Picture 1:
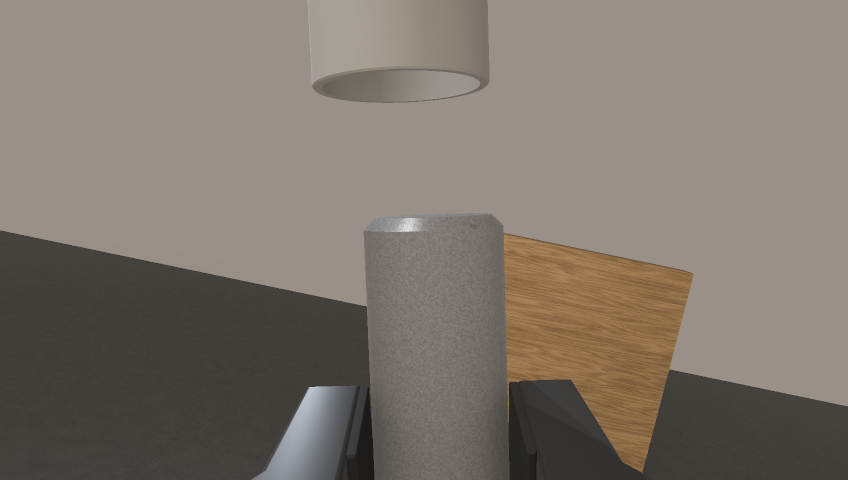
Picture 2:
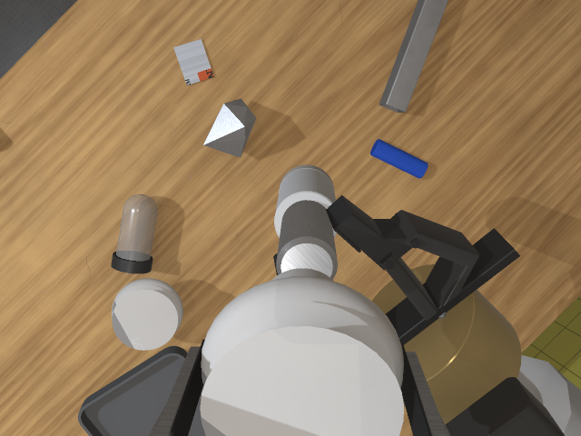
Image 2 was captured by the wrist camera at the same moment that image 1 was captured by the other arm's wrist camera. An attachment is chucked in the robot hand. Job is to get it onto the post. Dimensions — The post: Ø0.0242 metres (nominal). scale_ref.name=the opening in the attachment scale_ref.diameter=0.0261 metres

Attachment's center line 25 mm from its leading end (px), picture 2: (302, 345)
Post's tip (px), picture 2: (306, 267)
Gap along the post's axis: 21.4 mm
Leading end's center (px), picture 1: (401, 88)
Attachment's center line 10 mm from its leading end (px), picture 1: (399, 26)

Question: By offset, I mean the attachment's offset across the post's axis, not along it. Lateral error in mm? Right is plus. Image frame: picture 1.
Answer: -4.6 mm

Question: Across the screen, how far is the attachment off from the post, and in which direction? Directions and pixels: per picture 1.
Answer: 4.6 mm to the left

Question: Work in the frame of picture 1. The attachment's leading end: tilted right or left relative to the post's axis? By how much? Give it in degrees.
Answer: 0 degrees
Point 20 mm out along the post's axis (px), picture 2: (306, 291)
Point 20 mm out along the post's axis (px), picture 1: (428, 98)
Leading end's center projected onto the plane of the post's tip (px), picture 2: (302, 278)
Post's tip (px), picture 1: (432, 215)

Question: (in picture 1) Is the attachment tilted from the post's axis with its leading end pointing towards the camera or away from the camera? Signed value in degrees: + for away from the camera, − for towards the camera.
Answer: 0
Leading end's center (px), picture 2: (302, 305)

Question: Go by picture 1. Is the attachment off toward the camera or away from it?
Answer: toward

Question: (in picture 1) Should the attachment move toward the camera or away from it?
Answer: away
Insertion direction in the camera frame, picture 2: [0.03, -0.33, 0.94]
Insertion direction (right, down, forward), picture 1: [0.04, 1.00, 0.08]
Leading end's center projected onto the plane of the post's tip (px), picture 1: (406, 216)
